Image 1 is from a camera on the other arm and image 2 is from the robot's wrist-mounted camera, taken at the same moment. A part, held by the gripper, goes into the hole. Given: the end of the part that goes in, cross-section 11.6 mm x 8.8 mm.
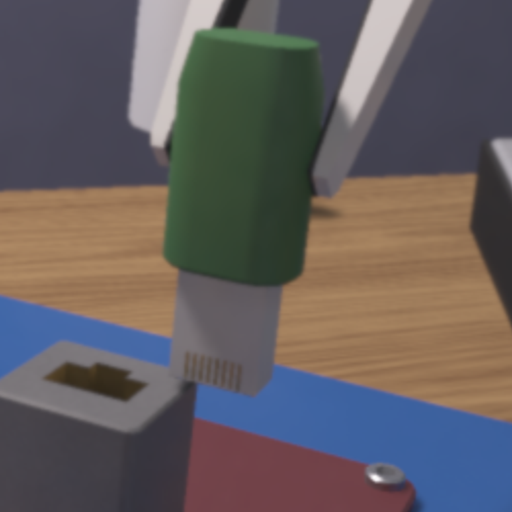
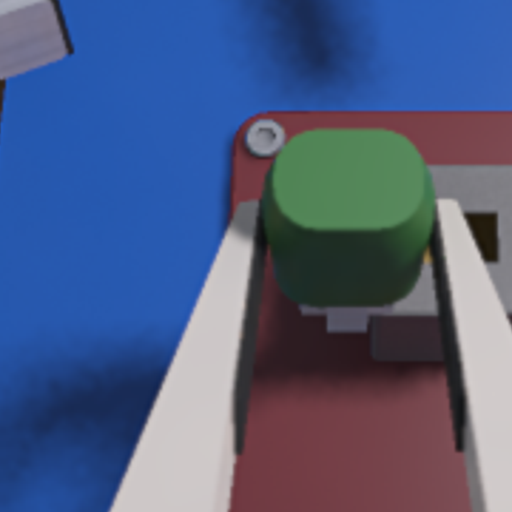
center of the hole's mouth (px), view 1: [95, 381]
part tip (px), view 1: [220, 378]
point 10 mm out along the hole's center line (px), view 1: [101, 307]
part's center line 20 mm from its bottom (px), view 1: [236, 228]
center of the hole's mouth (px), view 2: [453, 237]
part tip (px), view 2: [346, 288]
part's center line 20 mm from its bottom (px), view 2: [347, 245]
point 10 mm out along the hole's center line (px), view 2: [459, 214]
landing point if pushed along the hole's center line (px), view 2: [346, 291]
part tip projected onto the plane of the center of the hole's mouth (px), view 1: [219, 389]
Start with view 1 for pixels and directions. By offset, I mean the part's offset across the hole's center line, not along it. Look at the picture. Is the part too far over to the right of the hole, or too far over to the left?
right
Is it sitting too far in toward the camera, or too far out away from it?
Too far out away from it
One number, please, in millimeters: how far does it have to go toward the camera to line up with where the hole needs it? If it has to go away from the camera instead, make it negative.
+1 mm
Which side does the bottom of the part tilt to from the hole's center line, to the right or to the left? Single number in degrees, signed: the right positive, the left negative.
0
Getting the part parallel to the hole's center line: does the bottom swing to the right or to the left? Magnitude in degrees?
0°
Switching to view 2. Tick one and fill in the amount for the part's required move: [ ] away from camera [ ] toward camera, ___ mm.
Away from camera, 9 mm
